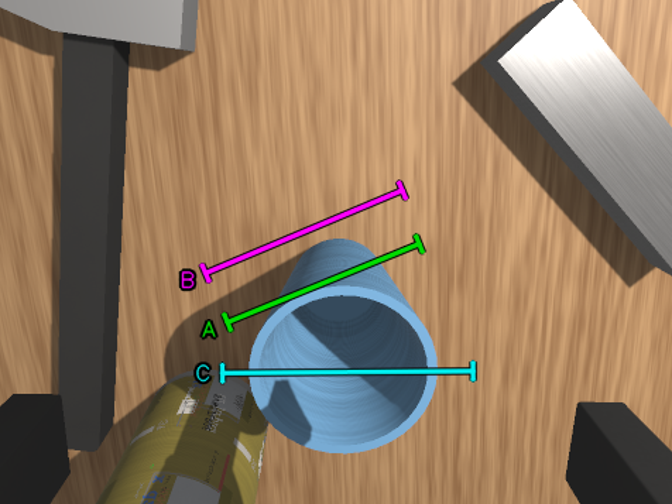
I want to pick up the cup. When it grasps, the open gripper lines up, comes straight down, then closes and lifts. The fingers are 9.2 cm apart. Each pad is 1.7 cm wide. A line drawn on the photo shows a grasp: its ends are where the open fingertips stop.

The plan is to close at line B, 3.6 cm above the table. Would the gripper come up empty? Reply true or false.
true
